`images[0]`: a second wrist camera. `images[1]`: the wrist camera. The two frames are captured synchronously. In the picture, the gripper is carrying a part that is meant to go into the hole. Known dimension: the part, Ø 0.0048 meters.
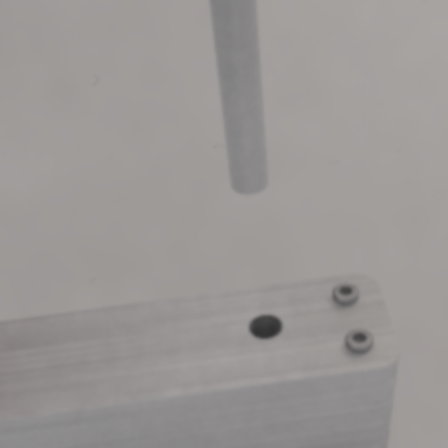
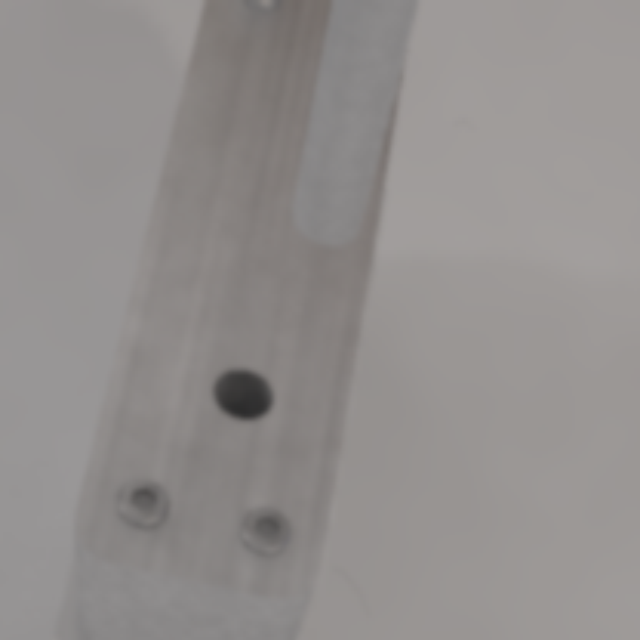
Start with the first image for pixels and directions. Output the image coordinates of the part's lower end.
(249, 183)
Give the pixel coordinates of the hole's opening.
(265, 326)
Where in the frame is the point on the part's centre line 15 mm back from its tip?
(238, 66)
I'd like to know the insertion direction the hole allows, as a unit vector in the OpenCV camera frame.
[0.07, 0.62, 0.78]
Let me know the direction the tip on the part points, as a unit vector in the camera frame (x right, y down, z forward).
[0.07, 0.62, 0.78]
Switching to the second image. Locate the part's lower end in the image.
(326, 217)
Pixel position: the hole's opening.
(243, 394)
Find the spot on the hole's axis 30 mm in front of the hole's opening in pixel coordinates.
(291, 125)
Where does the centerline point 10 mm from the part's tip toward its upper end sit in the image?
(351, 108)
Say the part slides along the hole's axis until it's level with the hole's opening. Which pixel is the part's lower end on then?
(284, 402)
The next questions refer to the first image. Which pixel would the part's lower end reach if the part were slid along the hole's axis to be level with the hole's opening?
(261, 310)
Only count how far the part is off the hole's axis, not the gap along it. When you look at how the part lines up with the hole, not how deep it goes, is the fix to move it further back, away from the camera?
No
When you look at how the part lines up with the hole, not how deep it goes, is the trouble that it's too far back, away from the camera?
Yes
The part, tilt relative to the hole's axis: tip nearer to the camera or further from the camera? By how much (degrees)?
0°
